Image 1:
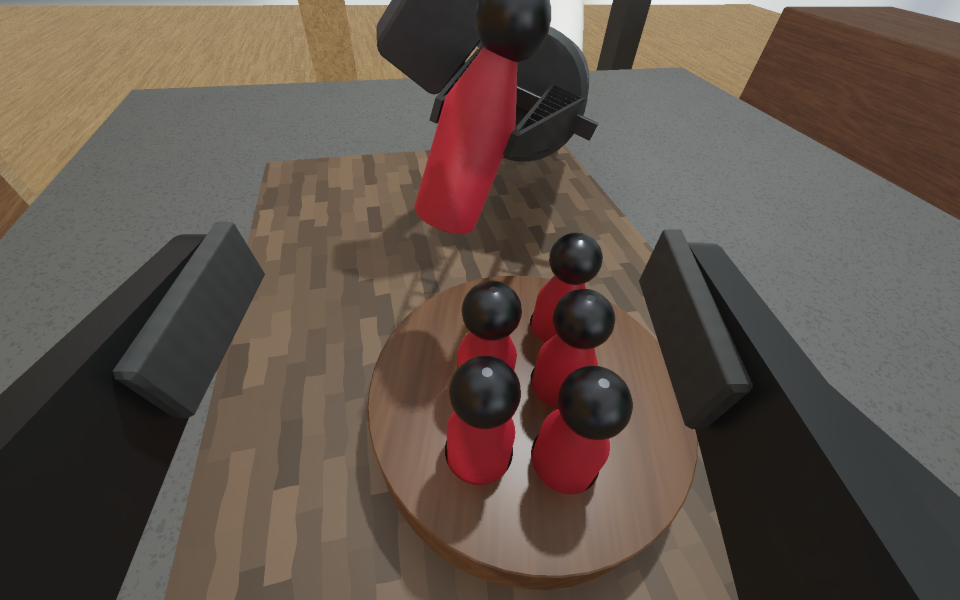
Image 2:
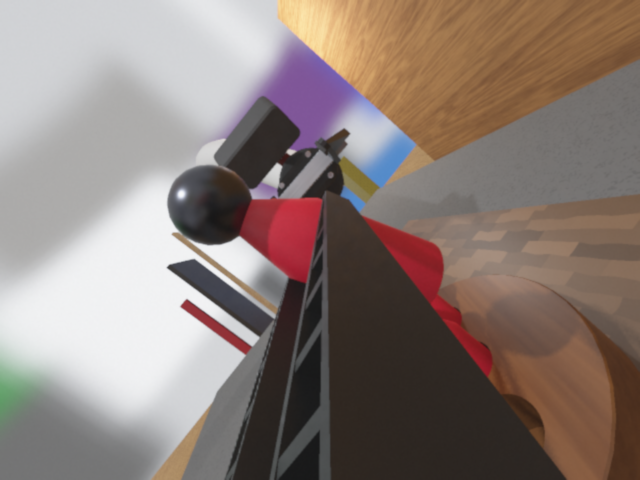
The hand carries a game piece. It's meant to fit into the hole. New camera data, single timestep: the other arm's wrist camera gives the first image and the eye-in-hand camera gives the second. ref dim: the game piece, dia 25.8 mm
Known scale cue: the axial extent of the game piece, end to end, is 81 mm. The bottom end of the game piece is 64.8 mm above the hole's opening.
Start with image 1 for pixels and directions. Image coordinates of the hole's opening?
[489, 318]

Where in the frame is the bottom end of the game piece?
[445, 216]

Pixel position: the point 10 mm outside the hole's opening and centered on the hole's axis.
[491, 305]

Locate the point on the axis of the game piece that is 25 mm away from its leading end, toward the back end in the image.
[465, 158]

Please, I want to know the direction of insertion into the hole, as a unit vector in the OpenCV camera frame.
[-0.04, 0.68, 0.73]

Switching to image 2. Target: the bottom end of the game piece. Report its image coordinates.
[418, 278]

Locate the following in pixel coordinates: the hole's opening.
[505, 430]

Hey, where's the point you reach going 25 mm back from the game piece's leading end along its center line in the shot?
[351, 254]

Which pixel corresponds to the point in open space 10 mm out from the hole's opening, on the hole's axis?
[486, 415]

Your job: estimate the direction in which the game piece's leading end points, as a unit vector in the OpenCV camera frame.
[0.92, 0.33, 0.21]

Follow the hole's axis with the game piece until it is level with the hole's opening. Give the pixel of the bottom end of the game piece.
[548, 387]

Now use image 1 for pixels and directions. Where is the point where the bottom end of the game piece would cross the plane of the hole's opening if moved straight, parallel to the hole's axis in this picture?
[447, 319]

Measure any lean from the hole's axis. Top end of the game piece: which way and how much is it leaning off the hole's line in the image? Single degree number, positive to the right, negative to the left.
17.8°

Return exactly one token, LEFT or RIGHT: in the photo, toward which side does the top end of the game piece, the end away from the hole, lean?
RIGHT

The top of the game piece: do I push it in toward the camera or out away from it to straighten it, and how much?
In toward the camera, 9.9 degrees

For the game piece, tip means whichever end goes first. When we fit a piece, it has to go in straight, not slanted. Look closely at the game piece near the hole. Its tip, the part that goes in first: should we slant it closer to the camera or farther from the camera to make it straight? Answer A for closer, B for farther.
B

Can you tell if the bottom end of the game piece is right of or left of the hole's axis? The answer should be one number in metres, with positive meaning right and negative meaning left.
-0.0224

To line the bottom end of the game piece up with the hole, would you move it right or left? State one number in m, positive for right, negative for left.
+0.0224

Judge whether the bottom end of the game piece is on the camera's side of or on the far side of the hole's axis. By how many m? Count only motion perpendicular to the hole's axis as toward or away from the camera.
0.0019 m to the camera's side
